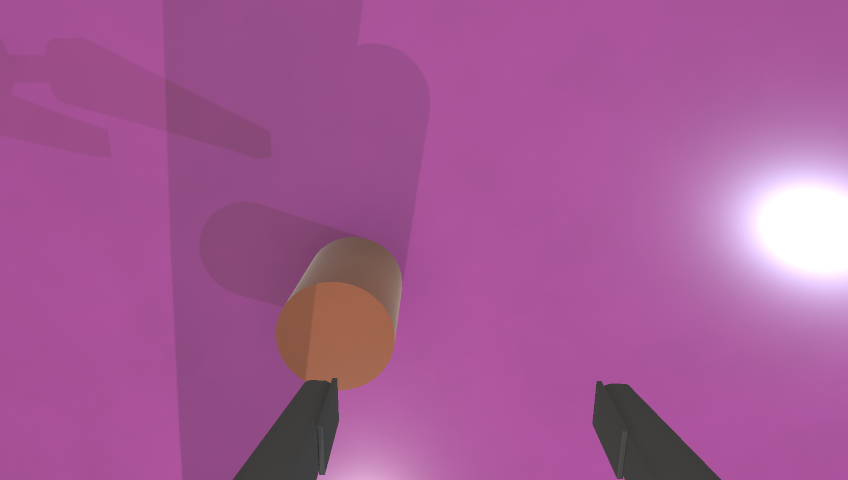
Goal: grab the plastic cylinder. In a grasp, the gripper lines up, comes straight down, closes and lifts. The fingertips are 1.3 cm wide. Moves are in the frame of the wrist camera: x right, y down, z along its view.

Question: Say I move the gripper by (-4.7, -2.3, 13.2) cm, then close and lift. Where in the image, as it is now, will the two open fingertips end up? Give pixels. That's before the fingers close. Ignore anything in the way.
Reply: (282, 278) and (420, 280)

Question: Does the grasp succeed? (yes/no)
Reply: yes
